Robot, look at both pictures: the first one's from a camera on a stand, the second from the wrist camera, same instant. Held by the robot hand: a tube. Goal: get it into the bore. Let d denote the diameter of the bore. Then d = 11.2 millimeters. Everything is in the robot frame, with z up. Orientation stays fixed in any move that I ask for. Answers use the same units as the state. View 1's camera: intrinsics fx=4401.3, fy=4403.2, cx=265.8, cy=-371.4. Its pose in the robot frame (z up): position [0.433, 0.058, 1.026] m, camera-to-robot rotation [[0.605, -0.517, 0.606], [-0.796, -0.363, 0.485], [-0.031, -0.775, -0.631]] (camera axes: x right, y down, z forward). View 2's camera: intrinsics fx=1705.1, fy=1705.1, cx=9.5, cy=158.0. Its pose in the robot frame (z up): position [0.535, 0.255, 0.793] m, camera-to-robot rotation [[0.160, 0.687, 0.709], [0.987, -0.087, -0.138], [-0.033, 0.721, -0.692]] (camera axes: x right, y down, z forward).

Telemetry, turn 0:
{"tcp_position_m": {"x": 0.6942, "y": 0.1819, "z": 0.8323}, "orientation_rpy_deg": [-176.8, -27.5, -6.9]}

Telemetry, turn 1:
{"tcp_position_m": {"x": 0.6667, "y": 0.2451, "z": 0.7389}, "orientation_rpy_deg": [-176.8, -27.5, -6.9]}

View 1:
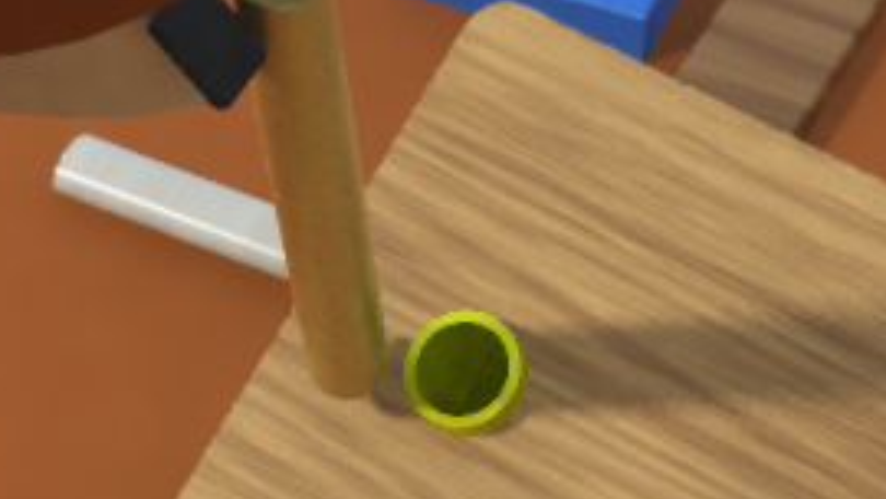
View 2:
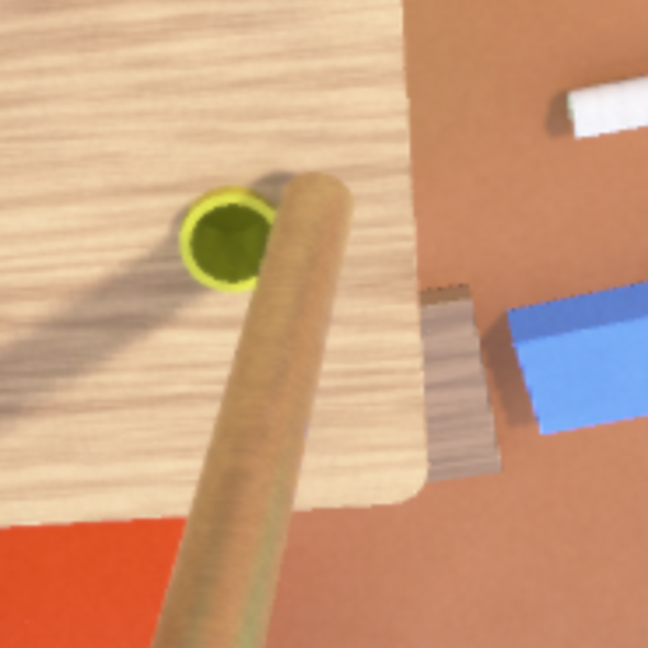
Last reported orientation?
[-176.8, -27.5, -6.9]

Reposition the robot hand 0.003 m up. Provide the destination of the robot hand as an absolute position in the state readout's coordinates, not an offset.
{"x": 0.6667, "y": 0.2451, "z": 0.7419}

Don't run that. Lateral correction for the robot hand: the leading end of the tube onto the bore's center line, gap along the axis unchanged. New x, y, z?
{"x": 0.6718, "y": 0.2340, "z": 0.7416}

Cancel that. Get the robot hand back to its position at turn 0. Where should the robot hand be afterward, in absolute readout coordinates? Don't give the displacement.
{"x": 0.6942, "y": 0.1819, "z": 0.8323}
